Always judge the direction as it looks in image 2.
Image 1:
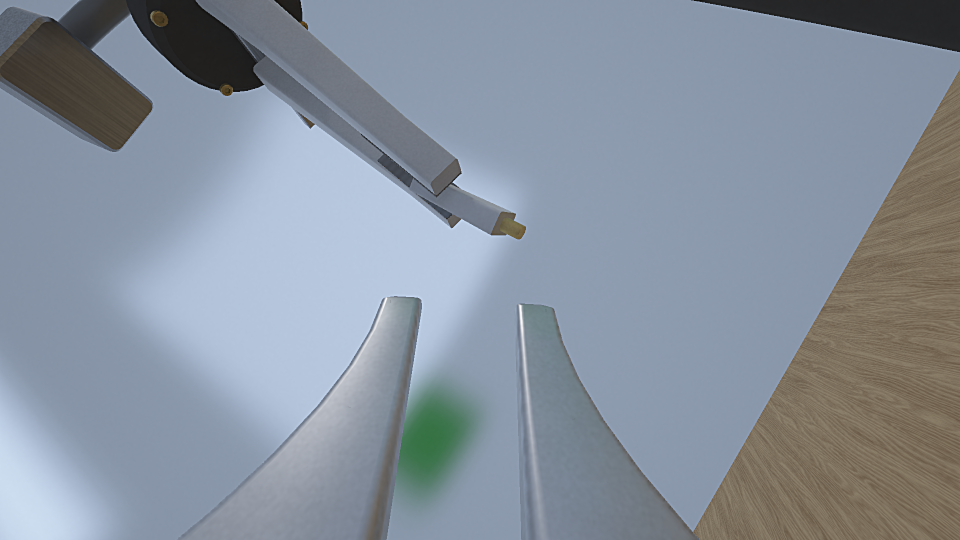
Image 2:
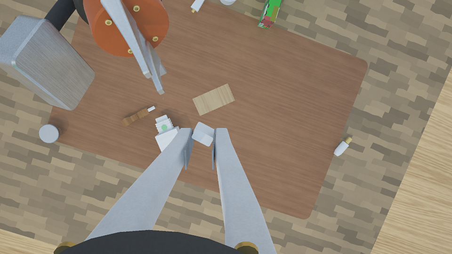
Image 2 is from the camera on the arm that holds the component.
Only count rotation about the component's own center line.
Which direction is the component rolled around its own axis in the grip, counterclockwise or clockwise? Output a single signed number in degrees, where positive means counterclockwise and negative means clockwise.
-28
